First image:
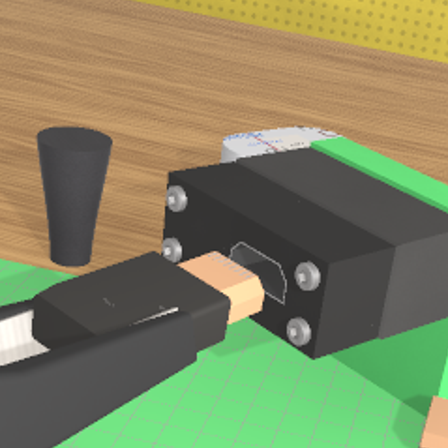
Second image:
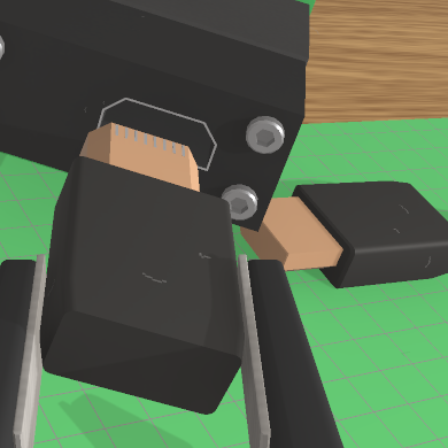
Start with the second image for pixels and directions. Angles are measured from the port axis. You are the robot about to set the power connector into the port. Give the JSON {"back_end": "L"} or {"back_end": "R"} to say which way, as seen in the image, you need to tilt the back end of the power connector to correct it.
{"back_end": "L"}

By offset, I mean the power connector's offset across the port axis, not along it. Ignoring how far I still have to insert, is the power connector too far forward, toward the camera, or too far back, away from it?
It's too far back.

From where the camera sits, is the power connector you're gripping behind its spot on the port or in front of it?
Behind

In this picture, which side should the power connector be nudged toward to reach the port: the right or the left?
It should be nudged toward the right.

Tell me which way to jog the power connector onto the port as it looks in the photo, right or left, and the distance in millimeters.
Right, 2 millimeters

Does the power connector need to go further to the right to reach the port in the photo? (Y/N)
Y

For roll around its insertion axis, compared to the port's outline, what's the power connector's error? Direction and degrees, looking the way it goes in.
Clockwise 5.0°

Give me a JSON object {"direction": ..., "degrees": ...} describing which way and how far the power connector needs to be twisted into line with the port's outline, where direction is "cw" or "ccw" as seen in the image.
{"direction": "ccw", "degrees": 5.0}

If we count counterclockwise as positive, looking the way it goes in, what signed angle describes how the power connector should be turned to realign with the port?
5.0°
